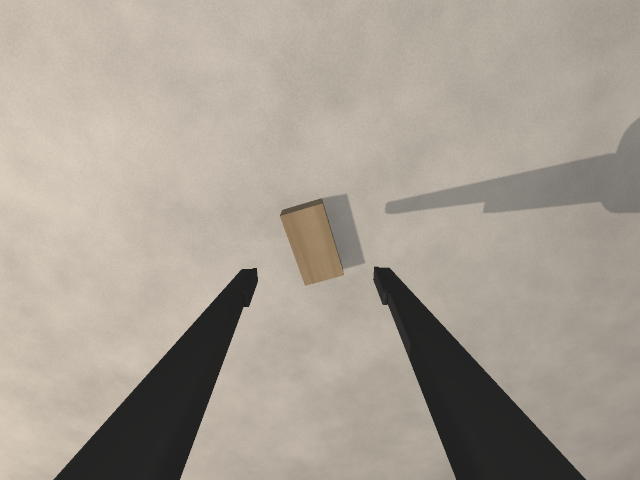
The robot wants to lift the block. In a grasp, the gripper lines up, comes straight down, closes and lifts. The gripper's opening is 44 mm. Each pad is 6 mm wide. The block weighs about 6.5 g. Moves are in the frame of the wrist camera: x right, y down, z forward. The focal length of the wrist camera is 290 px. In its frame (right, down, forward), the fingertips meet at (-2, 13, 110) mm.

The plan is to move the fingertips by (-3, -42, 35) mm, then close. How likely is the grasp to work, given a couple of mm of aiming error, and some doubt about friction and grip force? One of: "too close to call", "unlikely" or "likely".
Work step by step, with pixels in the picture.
Open fingertips: (267, 182) and (355, 182)
Their height above the table: 6 mm
Way in: clear.
Between the pads: nothing. They close 7 mm to the side of it.
Answer: unlikely

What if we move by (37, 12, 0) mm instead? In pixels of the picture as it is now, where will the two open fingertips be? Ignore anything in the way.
(355, 307) and (470, 305)
